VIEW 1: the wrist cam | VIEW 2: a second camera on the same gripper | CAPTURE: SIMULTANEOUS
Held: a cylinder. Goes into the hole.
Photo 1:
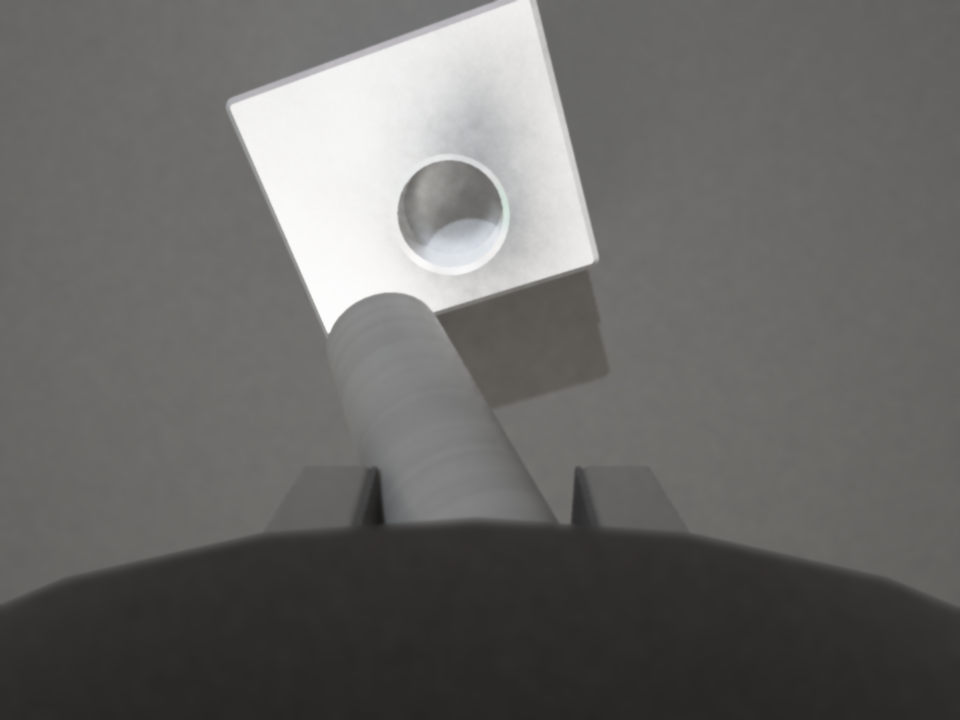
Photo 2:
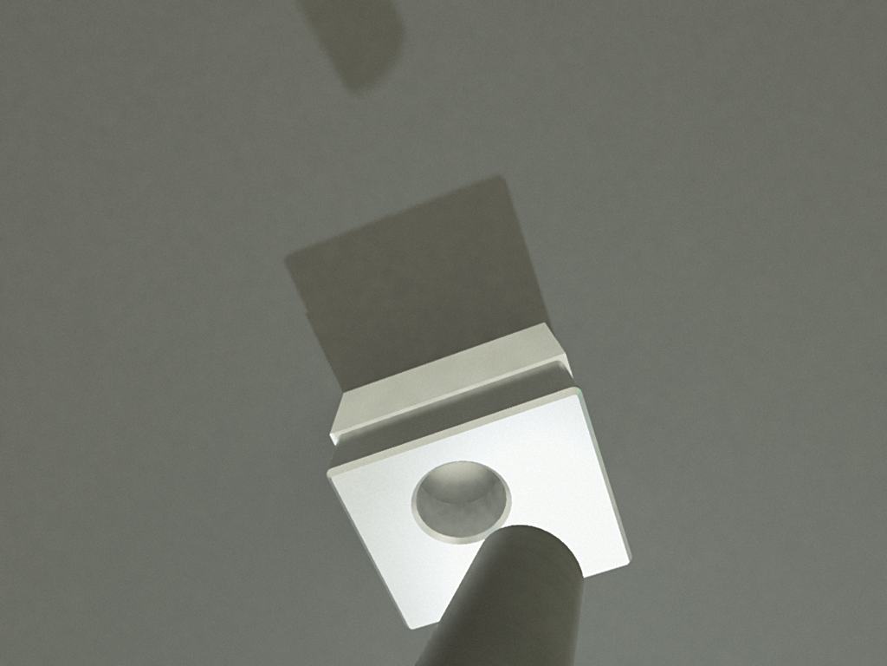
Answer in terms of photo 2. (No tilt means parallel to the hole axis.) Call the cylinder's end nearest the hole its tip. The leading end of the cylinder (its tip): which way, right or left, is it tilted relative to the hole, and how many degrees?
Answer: Right, 19°

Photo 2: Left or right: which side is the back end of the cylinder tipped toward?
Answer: Left

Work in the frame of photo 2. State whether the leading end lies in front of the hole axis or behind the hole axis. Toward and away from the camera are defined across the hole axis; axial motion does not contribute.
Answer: in front

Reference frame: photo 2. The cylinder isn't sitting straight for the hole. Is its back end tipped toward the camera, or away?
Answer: Toward
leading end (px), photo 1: [384, 342]
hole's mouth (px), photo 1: [450, 216]
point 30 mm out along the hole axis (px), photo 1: [444, 240]
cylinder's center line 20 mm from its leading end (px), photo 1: [412, 406]
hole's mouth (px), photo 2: [461, 504]
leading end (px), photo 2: [528, 577]
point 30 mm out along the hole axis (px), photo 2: [469, 584]
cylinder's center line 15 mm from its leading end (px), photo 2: [512, 623]
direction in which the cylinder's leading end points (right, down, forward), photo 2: [0.34, -0.10, 0.94]
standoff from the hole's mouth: 4.55 cm
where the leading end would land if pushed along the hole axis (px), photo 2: [498, 453]
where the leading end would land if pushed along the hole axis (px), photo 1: [408, 281]
